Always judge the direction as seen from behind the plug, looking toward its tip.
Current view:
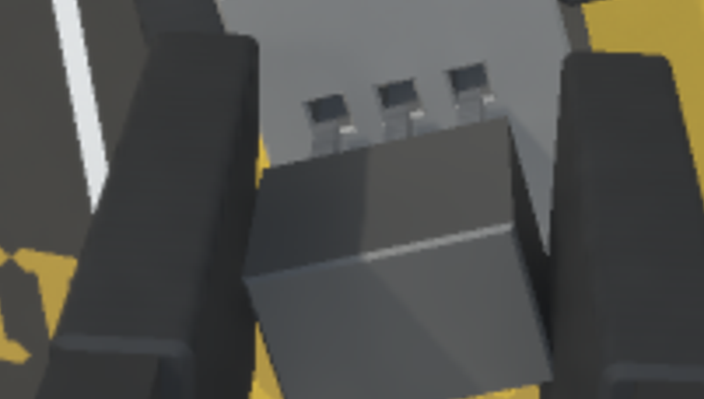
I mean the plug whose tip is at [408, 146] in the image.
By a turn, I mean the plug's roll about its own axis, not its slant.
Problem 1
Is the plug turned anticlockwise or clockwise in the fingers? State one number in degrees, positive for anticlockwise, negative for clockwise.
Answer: 17
